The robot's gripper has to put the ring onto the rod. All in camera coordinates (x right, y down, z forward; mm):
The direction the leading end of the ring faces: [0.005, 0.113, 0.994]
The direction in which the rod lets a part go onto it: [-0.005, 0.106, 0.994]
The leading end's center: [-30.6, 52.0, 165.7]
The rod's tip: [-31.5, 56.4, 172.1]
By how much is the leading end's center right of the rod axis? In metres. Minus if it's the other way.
0.0009
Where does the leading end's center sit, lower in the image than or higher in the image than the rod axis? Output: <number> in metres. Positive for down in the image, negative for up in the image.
-0.0037
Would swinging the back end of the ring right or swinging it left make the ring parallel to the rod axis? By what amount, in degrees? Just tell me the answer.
right, 1 degree
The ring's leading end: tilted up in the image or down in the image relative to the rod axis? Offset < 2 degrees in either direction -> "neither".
neither
